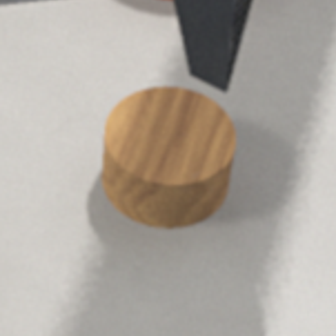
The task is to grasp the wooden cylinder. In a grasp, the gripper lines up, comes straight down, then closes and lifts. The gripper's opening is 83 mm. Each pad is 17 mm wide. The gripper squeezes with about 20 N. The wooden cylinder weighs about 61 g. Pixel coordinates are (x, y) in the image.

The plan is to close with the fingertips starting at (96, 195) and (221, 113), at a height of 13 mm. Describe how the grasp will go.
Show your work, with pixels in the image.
Way in: clear.
The fingers overlap it by 19 mm from their tips.
Width at the pads: 62 mm
Once gripped, the pads press on it head-on.
Weight: about 61 g
Center of mass: (167, 156), 5 mm horizontally from the middle of where it's gripped
The pads can hold that.
Answer: It's held firmly, and lifts cleanly.
